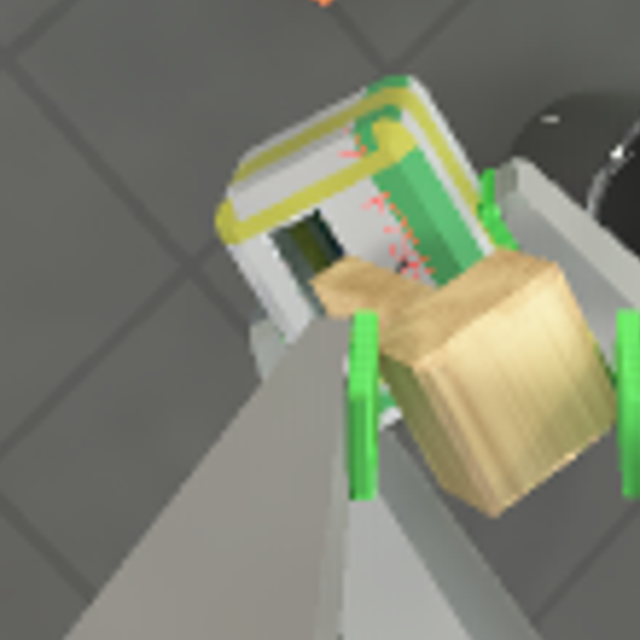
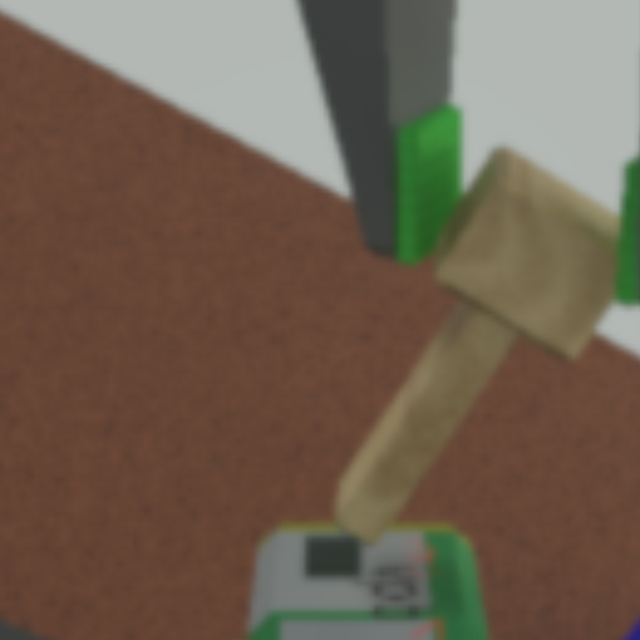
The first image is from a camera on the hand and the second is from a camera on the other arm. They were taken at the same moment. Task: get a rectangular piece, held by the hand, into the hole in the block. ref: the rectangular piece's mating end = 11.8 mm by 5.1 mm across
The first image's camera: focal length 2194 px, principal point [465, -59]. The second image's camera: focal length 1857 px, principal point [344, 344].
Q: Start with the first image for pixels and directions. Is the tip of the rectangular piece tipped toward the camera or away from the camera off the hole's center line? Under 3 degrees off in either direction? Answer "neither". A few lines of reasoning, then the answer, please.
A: Tip at [353, 312]
30 mm back along its center line: [474, 367]
If it were straight, that would be at [317, 443]
The difference has a component of 96.1 px toward the camera
At about 9.72 px/mm, that's 96.1 / 9.72 = 9.9 mm
Its tail end leans asin(9.9 / 30) = 19° that way, so its tip points away from the camera
Answer: Away

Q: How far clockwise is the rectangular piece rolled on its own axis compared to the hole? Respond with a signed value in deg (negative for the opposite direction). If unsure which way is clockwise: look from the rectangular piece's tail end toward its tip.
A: 3

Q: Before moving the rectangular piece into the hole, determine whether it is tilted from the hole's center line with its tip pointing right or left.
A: Left

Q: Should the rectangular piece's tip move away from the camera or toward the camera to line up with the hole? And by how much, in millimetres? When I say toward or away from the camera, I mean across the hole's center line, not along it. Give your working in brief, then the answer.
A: The first image: tip at [353, 312], hole at [322, 273]
The second image: tip at [355, 516], hole at [332, 554]
Let g be the gap along the axis, d the offset away from the first image's camera, and s the offset to the right in the first image
s ≈ 4.4 mm
In the first image it looks 3.0 mm out along the axis: 0.4 g + 0.91 d - 0.02 s = 3.0
In the second image it looks 4.1 mm out along the axis: 0.93 g - 0.26 d - 0.27 s = 4.1
Solving: g = 5.9 mm, d = 0.8 mm
Answer: 0.8 mm toward

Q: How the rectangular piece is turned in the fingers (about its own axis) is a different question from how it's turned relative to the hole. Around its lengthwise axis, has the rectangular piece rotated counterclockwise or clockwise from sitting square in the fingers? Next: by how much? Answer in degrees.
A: 29 degrees counterclockwise
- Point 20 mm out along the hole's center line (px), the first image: [298, 350]
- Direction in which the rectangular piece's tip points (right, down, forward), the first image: [-0.43, -0.02, 0.90]
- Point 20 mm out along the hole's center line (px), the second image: [332, 381]
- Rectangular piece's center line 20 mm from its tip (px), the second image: [454, 367]
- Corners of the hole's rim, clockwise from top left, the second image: [304, 533], [360, 533], [361, 577], [302, 577]
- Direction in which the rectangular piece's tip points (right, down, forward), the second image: [-0.52, 0.80, 0.29]
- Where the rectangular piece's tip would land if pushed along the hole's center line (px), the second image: [355, 567]
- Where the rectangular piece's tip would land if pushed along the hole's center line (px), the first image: [359, 290]

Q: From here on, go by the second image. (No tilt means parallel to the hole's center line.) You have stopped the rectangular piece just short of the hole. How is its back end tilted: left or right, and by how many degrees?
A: Right, 31°
